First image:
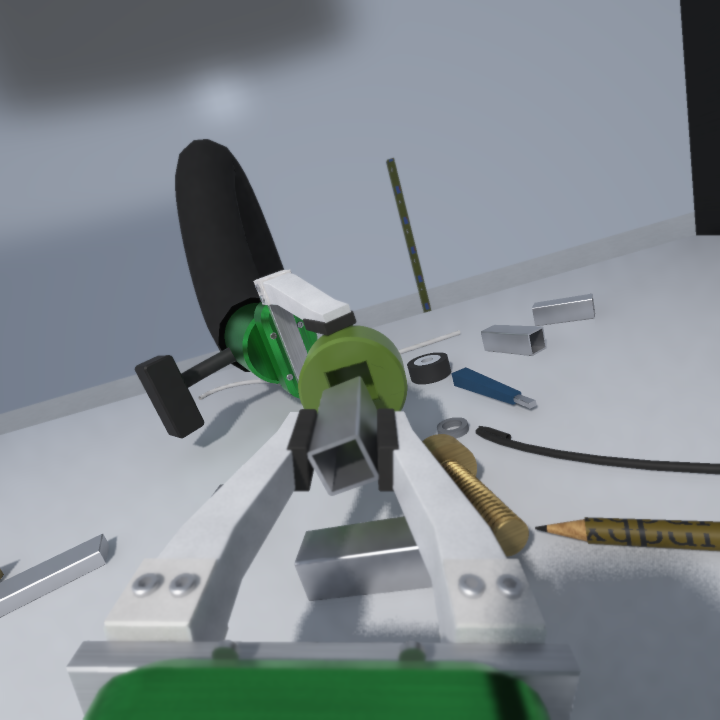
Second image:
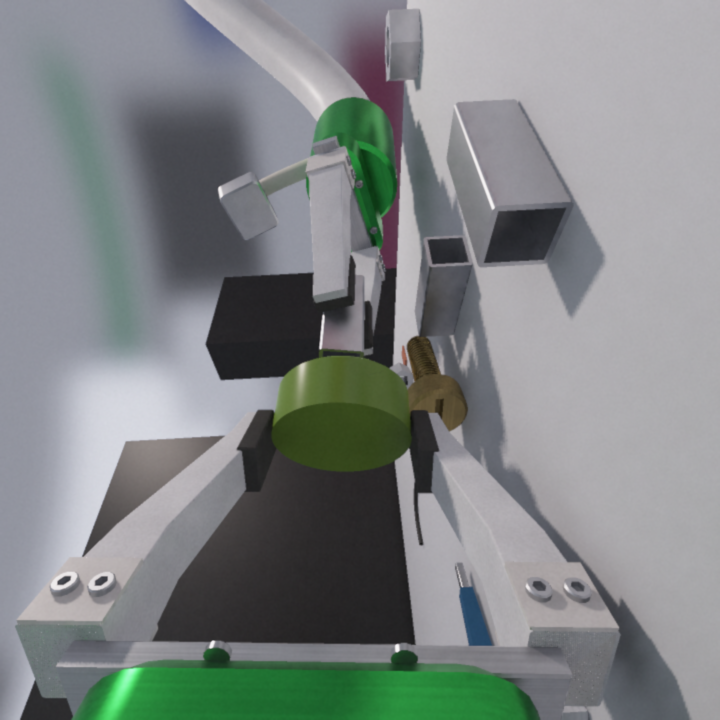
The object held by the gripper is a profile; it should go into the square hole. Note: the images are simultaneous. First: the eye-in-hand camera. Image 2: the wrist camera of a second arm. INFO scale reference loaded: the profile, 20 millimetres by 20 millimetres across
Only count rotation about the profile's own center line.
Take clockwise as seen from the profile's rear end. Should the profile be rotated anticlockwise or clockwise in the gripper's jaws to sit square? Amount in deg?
Clockwise, 23 degrees
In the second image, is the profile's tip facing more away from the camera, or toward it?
Toward
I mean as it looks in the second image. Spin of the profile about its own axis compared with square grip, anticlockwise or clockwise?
Clockwise
